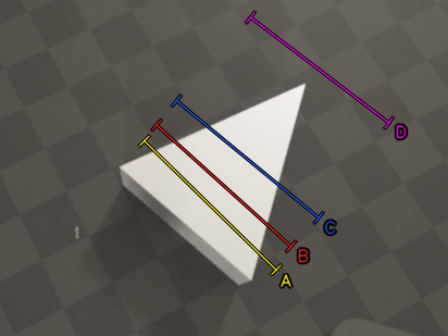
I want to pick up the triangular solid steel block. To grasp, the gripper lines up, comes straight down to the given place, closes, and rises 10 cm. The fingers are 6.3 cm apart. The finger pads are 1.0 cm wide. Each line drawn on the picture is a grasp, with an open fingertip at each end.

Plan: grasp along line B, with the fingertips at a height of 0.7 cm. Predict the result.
It's held firmly, and lifts cleanly.
